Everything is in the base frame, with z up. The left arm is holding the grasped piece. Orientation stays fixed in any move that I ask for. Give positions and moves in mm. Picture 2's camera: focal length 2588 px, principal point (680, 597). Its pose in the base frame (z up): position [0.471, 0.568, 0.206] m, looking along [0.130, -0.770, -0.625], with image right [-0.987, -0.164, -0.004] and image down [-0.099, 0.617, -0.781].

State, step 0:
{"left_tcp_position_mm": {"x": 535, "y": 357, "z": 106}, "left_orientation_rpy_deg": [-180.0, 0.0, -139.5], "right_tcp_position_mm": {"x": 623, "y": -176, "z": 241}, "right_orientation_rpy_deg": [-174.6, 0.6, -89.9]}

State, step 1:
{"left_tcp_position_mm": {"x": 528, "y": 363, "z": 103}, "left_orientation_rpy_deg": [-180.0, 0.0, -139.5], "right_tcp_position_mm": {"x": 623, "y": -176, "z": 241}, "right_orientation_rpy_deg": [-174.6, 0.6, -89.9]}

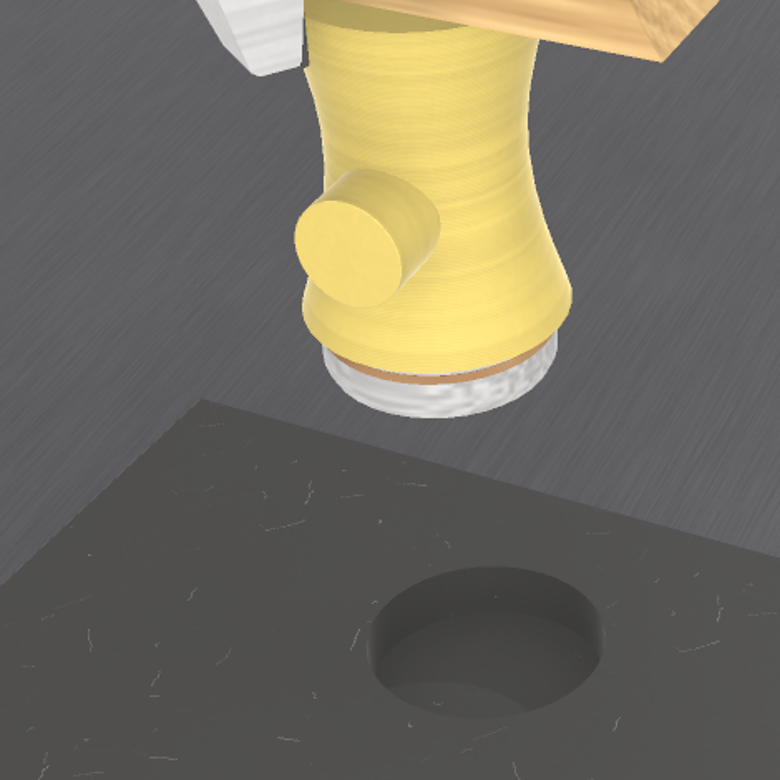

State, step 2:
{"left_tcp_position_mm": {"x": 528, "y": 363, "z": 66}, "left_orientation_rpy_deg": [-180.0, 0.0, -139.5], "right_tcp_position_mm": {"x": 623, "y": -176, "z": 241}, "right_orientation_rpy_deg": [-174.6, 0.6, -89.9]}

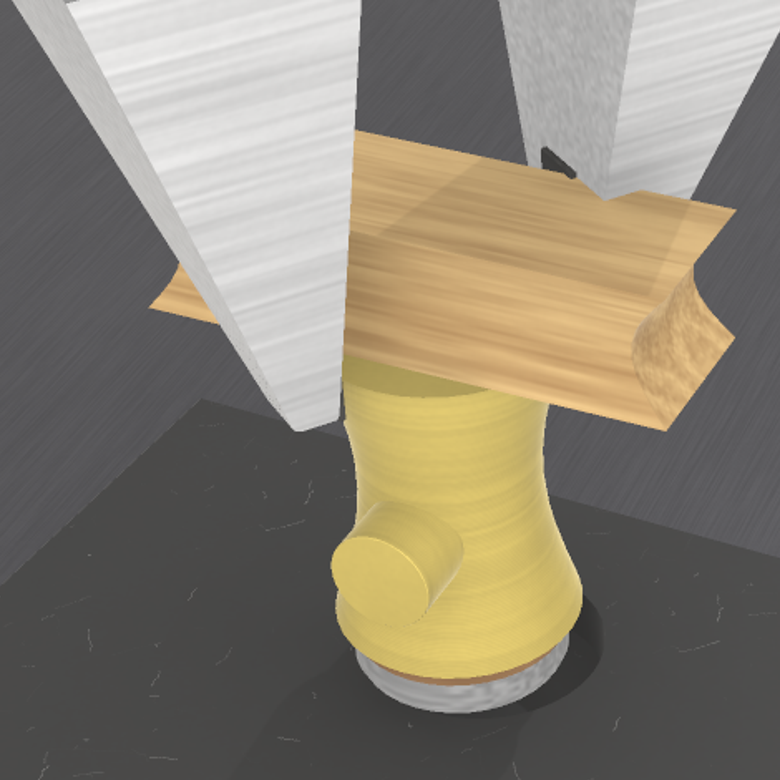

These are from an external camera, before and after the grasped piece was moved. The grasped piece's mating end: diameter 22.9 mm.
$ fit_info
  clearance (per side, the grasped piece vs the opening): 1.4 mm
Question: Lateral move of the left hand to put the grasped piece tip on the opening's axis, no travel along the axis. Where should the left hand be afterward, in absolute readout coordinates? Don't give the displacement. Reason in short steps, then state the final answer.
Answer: Now at {"x": 528, "y": 363, "z": 66}
Move by {"x": -2, "y": -2, "z": 0}
x: 528 - 2 = 526
y: 363 - 2 = 361
z: 66 + 0 = 66
Final answer: {"x": 526, "y": 361, "z": 66}
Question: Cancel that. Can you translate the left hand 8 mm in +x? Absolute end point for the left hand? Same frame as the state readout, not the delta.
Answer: {"x": 536, "y": 363, "z": 66}
